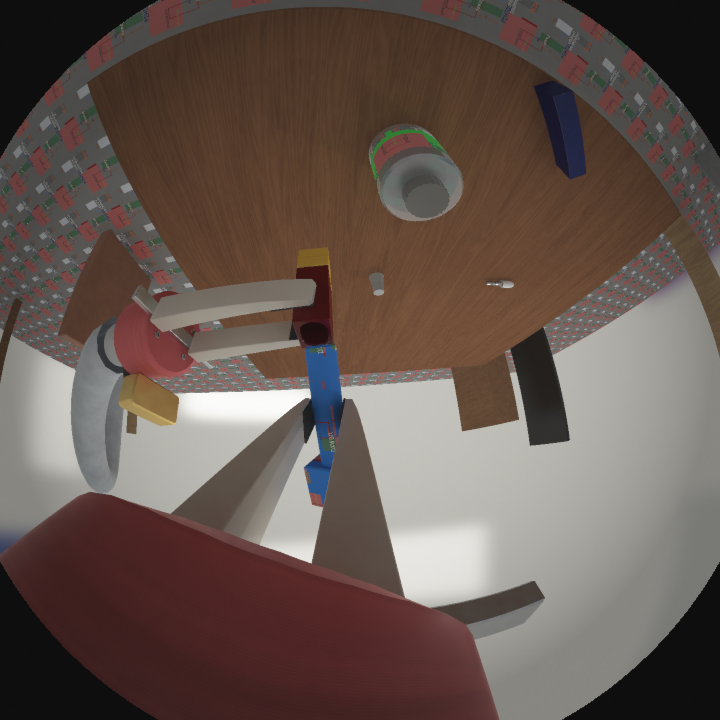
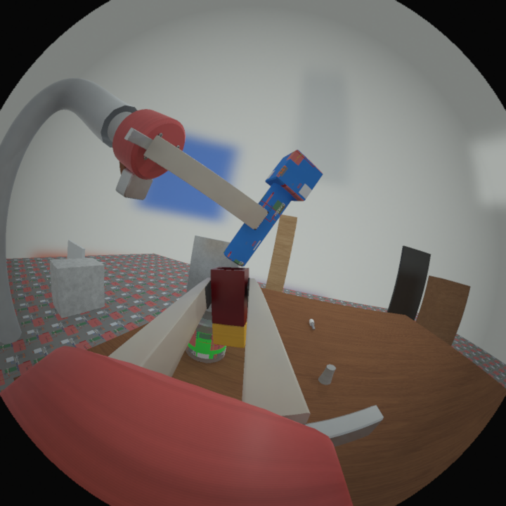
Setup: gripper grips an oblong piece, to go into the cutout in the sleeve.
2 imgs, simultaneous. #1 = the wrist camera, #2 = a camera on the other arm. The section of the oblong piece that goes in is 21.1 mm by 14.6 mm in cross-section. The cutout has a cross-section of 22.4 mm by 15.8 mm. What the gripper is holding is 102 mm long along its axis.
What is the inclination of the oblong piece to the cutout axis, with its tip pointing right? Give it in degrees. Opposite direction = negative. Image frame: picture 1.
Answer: -6

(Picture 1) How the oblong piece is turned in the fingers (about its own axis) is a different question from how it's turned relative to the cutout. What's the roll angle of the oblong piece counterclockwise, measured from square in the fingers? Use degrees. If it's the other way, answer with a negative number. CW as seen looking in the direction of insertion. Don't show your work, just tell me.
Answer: 22

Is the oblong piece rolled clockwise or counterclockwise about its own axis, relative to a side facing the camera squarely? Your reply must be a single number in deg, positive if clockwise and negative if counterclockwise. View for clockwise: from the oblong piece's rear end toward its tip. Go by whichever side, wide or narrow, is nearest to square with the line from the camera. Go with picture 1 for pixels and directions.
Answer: -31

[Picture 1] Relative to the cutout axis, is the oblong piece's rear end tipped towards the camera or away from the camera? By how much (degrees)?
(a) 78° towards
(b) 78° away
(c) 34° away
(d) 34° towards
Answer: c

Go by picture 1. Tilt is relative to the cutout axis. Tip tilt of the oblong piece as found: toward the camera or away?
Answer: As found, the tip is tilted 34° toward the camera.

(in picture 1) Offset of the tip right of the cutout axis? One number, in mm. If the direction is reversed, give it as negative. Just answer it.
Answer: 4

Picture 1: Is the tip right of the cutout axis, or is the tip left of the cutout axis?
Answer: Right

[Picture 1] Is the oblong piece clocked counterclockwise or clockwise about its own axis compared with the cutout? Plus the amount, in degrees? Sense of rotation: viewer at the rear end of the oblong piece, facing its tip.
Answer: 26° counterclockwise

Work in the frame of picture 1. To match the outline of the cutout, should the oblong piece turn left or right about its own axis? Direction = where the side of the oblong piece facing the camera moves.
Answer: Right
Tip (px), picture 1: (320, 344)
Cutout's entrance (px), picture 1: (314, 334)
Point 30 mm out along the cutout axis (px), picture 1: (314, 381)
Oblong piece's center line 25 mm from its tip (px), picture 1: (325, 387)
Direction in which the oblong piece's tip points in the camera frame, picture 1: [-0.10, -0.99, -0.10]
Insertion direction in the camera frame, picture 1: [-0.10, -0.87, 0.49]
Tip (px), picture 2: (233, 260)
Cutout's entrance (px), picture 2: (230, 268)
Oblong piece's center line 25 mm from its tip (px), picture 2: (250, 235)
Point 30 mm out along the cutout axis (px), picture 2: (231, 231)
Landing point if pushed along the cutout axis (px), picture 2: (233, 268)
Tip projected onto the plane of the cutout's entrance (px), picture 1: (320, 335)
